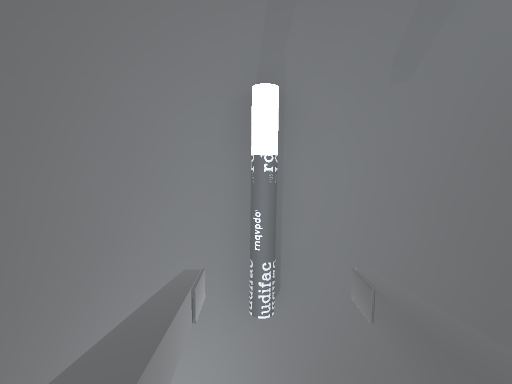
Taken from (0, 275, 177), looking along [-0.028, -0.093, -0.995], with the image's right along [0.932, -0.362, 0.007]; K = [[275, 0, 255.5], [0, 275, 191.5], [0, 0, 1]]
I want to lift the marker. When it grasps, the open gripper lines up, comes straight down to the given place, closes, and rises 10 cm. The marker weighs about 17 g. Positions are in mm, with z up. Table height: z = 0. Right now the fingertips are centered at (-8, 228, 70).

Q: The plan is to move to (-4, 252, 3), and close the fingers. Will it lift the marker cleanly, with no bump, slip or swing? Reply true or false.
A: true

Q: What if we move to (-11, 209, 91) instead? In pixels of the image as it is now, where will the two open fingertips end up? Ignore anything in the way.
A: (206, 362) and (382, 362)

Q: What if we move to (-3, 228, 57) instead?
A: (220, 266) and (351, 266)

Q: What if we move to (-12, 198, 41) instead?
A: (229, 314) and (343, 314)

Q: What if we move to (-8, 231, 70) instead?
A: (201, 275) and (348, 275)

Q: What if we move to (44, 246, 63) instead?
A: (307, 191) and (448, 192)

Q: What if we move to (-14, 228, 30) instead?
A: (207, 255) and (315, 255)

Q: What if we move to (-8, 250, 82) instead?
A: (175, 241) and (342, 242)

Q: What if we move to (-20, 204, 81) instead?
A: (194, 363) and (351, 363)
